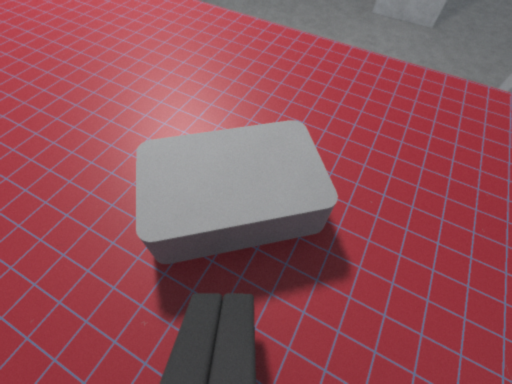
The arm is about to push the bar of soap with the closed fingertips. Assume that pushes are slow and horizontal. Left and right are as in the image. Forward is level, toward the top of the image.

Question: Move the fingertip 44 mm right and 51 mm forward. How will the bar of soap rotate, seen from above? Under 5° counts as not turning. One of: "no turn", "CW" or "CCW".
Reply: CCW

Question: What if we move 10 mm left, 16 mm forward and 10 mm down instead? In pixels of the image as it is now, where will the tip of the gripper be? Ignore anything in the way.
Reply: (205, 276)

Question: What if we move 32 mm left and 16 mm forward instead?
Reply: (153, 268)
